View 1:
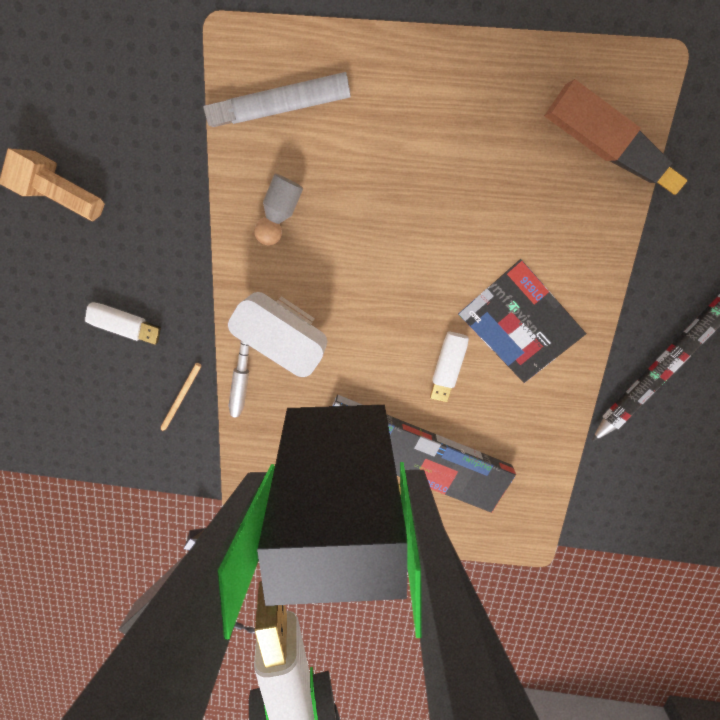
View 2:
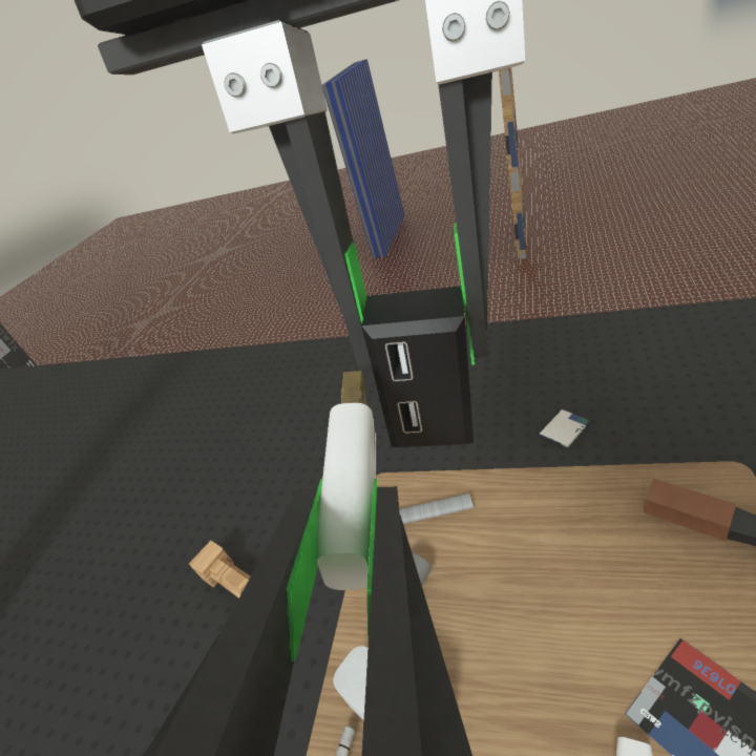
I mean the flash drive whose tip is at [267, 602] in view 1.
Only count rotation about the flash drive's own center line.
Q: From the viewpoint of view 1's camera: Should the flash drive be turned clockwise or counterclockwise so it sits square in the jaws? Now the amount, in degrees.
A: 3.9° counterclockwise

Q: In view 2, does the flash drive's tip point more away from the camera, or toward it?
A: away

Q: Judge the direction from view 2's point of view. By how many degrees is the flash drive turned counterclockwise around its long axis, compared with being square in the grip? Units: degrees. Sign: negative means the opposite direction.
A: 3.9
